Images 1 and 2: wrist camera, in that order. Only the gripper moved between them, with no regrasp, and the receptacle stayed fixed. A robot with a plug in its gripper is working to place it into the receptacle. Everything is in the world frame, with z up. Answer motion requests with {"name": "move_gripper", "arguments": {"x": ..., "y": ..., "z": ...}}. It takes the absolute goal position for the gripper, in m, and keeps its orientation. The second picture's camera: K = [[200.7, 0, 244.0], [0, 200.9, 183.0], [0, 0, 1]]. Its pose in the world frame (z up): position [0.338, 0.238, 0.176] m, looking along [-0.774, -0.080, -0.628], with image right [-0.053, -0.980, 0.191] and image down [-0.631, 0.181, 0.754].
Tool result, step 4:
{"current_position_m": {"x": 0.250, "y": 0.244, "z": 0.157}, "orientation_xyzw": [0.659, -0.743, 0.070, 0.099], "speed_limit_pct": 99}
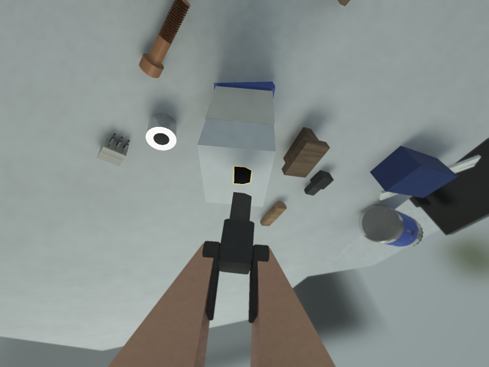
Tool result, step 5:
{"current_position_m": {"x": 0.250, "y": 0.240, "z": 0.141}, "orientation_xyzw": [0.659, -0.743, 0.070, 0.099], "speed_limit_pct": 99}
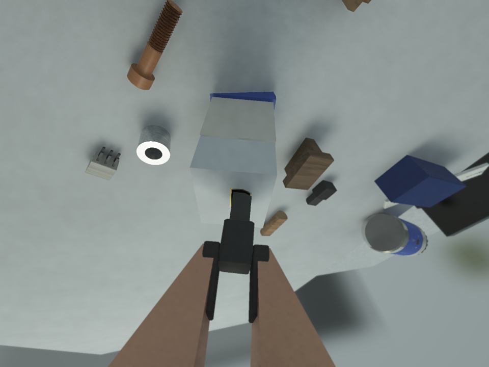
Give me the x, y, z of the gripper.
{"x": 0.250, "y": 0.240, "z": 0.141}
